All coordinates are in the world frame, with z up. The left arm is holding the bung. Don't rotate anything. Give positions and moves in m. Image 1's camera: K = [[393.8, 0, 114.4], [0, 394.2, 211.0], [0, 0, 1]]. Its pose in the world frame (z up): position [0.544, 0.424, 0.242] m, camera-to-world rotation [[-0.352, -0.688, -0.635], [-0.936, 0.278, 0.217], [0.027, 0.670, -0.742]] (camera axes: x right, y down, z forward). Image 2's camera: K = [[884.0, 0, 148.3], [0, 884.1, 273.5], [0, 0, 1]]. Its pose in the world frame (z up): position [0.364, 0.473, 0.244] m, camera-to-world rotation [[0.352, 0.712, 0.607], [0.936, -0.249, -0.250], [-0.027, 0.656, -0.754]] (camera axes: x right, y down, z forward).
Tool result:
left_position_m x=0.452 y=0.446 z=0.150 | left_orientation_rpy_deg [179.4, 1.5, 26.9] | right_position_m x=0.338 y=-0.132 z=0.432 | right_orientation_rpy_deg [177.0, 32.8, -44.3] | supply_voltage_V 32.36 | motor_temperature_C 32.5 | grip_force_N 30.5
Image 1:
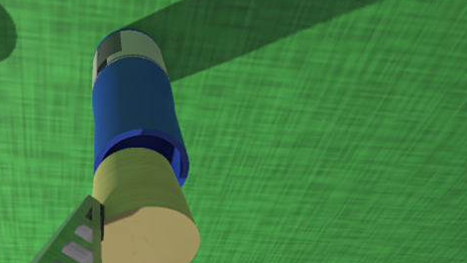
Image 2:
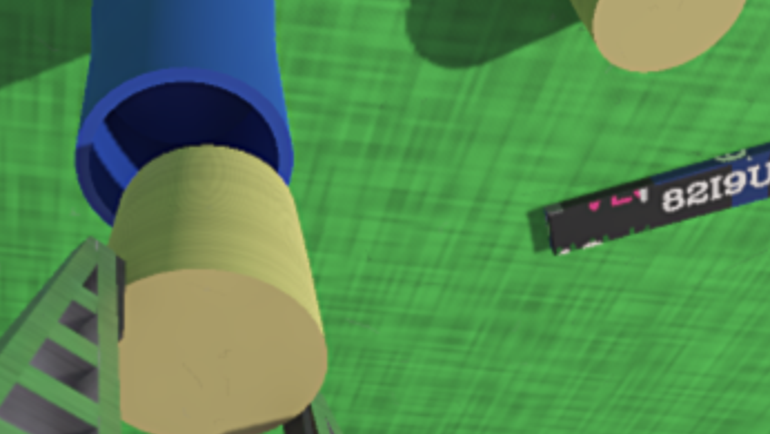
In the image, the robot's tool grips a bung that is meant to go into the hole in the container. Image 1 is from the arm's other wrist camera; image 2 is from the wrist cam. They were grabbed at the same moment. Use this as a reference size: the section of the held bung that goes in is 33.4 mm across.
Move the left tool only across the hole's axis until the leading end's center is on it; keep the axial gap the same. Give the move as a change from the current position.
x=-0.005 y=-0.003 z=0.000
